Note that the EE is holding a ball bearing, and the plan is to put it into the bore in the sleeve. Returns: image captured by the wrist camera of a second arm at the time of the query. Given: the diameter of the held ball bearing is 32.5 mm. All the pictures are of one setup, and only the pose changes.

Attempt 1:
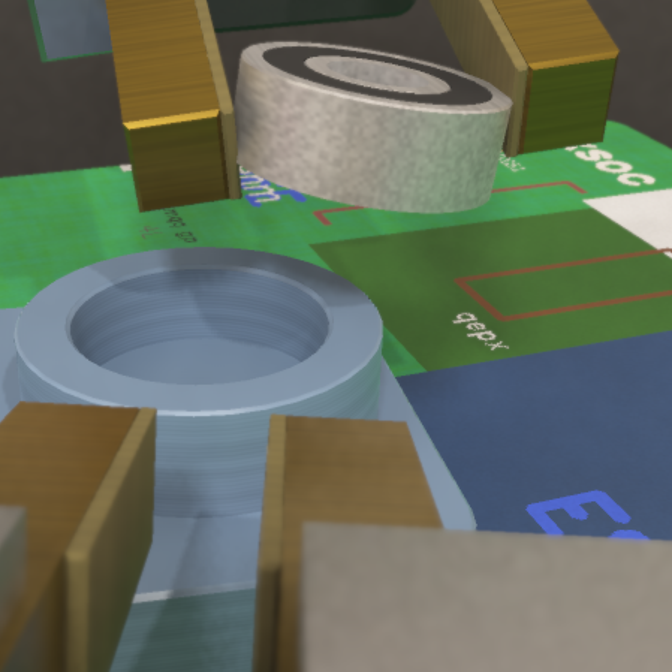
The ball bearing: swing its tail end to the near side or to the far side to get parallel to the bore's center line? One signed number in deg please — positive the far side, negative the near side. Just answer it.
-4
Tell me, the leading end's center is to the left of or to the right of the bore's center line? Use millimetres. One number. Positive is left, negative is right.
-19.7
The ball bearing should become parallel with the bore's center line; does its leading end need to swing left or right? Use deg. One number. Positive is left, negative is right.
-8
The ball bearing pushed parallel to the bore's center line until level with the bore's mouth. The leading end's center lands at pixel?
(352, 311)

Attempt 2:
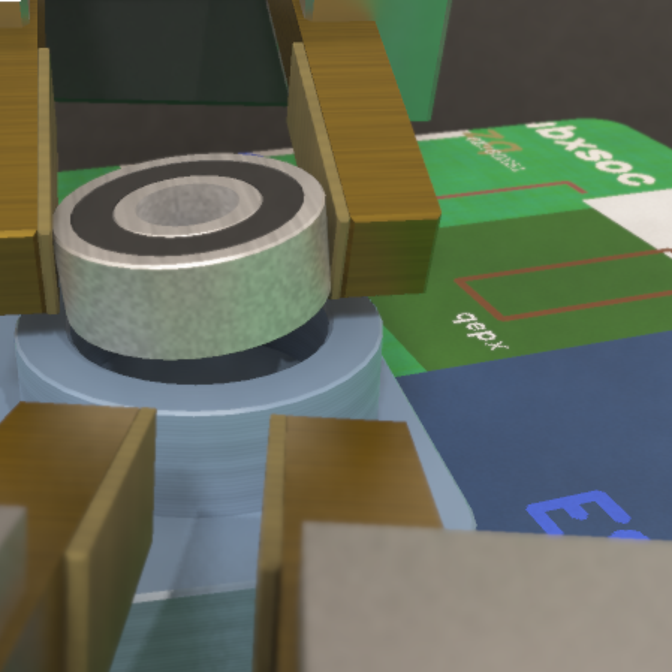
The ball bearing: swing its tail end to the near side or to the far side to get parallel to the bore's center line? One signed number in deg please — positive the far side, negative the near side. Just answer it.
2
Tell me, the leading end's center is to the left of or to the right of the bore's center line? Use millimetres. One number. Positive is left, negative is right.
0.1
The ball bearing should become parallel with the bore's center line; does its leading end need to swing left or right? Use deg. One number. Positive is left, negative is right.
5
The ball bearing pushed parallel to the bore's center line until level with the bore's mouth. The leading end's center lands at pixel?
(199, 333)

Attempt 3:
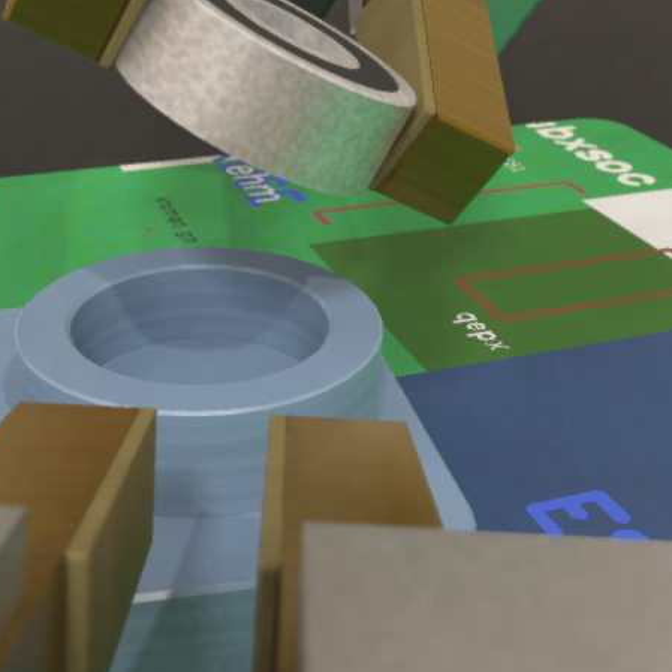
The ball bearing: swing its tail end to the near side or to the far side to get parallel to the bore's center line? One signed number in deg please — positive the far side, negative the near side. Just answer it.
-1
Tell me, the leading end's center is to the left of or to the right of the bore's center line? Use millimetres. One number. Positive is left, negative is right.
-5.6
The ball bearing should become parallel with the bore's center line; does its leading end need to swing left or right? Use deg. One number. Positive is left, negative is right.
-27
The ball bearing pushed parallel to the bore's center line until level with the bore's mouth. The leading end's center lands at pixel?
(244, 330)
